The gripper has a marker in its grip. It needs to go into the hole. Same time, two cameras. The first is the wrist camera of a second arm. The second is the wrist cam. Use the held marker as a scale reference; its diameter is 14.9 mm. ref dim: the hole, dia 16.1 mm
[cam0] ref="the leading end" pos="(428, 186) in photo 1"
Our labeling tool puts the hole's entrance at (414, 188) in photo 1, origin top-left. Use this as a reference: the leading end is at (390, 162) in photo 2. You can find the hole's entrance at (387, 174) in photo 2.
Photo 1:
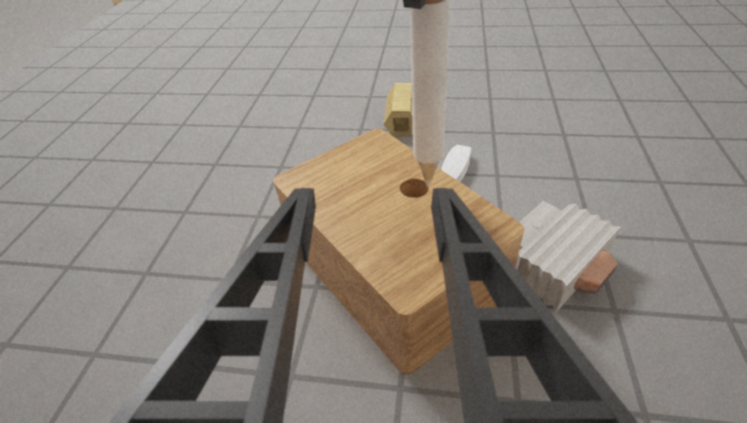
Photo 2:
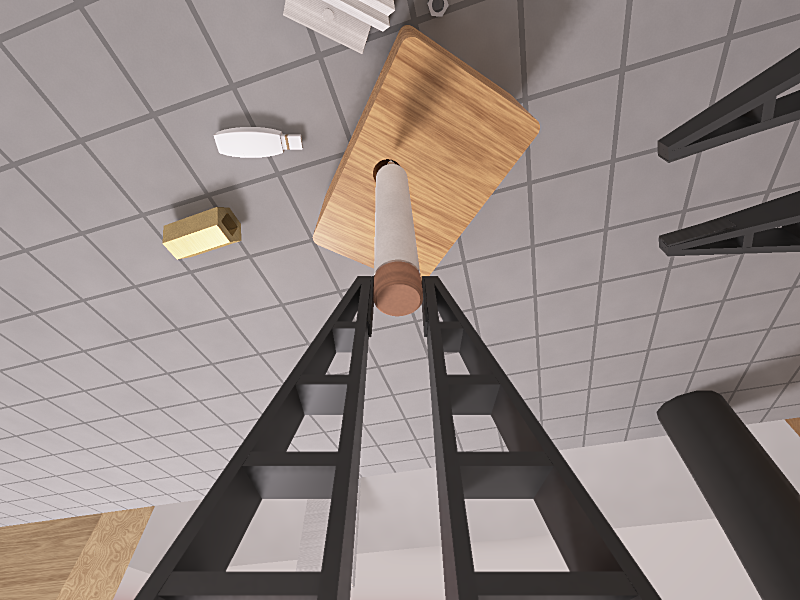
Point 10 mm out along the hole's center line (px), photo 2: (387, 181)
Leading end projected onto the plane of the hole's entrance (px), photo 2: (390, 158)
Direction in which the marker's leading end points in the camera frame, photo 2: [-0.04, -0.66, 0.75]
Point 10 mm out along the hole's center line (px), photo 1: (414, 173)
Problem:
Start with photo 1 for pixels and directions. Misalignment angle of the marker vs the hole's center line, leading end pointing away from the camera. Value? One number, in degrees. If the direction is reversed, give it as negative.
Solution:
1
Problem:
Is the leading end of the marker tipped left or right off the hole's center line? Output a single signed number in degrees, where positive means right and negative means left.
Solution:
1
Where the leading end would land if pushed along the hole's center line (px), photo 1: (428, 193)
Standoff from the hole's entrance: 5.4 mm
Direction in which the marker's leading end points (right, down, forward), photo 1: [0.08, 0.70, 0.70]
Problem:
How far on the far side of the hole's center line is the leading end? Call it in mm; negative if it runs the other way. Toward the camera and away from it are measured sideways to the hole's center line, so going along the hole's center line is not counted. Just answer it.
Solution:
-4.4
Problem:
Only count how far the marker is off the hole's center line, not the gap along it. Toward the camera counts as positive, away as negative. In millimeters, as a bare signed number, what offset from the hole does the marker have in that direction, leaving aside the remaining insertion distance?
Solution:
4.4
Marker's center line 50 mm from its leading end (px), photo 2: (393, 209)
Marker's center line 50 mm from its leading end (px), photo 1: (428, 102)
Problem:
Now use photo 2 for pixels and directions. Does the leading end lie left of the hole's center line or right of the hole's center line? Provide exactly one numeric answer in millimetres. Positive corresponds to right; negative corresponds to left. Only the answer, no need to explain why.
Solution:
1.5
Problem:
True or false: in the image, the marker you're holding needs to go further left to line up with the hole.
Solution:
True
